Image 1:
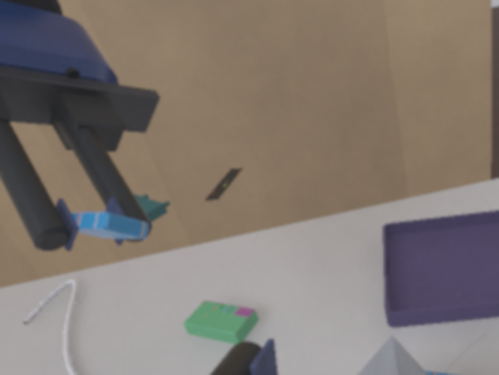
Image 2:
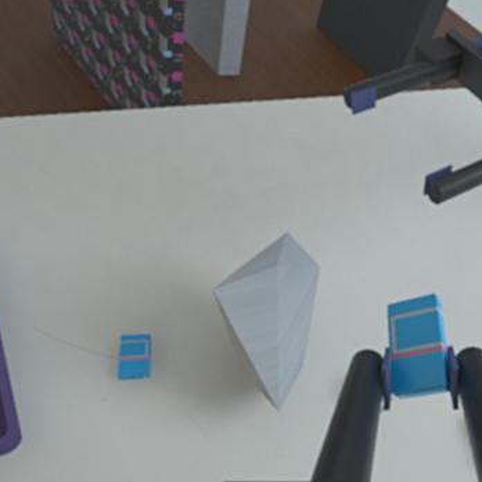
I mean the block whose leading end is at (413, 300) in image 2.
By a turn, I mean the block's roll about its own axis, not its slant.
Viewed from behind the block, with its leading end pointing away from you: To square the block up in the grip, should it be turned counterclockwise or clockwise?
Clockwise
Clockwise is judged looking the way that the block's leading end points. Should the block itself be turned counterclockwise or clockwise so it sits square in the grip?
Clockwise
